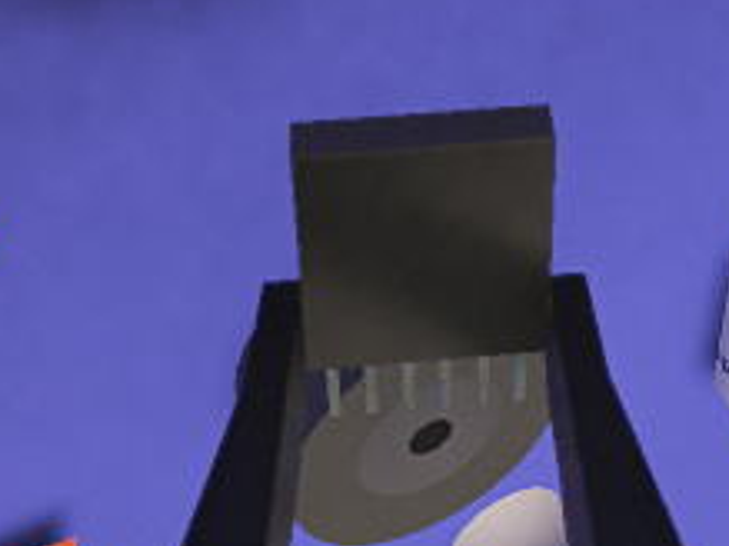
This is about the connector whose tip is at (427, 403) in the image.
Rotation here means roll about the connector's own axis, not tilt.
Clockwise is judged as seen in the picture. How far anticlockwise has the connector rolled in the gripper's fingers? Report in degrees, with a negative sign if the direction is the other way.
4
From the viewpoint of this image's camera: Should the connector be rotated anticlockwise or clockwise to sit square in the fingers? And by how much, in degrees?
4 deg clockwise
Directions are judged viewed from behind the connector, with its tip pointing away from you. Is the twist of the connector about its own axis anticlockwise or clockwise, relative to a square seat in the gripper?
anticlockwise
